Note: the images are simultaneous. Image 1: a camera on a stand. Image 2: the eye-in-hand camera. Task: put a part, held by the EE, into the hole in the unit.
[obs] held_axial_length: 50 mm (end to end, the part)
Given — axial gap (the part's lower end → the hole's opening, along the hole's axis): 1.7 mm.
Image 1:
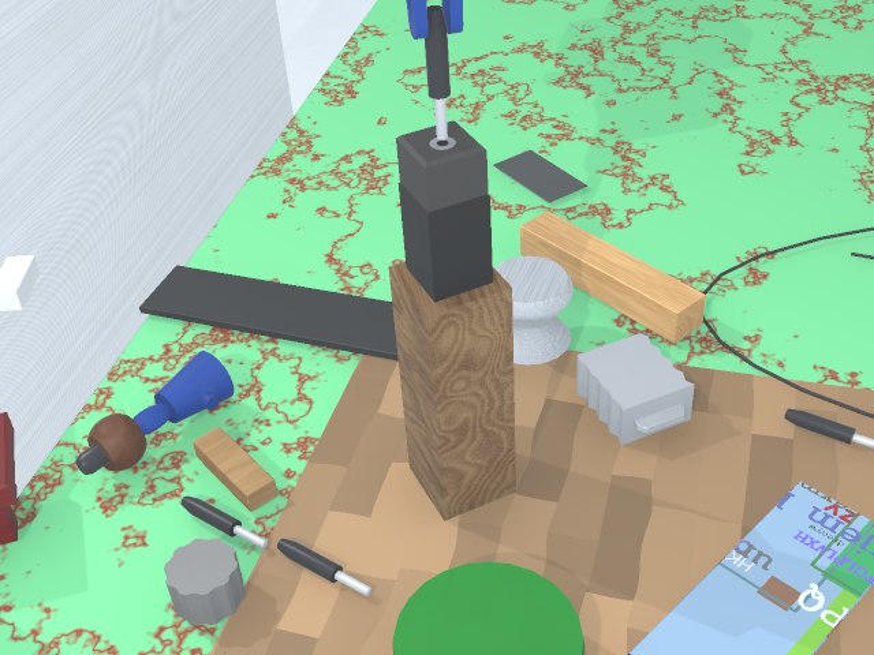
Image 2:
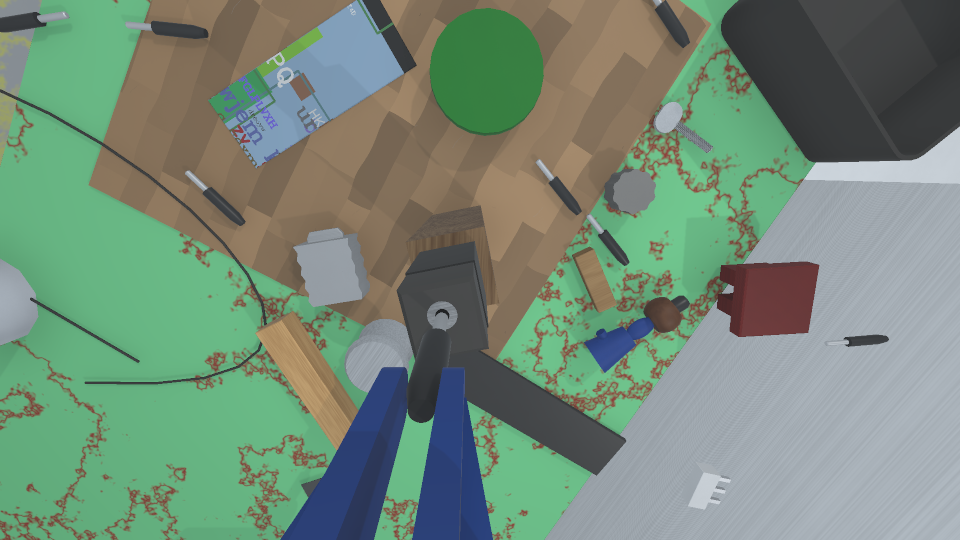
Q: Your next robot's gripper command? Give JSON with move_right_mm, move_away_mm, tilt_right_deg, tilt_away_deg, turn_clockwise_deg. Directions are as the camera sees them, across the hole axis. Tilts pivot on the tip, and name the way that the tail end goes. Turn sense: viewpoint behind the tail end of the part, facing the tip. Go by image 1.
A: {"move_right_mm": 0.0, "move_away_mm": -0.1, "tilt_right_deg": 0, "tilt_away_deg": 0, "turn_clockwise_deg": 0}
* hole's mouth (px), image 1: (442, 143)
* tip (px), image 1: (442, 138)
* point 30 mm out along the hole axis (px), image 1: (438, 67)
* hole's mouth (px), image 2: (442, 315)
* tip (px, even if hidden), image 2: (441, 317)
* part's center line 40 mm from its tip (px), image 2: (427, 384)
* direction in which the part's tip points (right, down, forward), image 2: [-0.03, -0.26, 0.97]
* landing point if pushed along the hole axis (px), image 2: (442, 315)
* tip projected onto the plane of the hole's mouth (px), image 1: (442, 143)
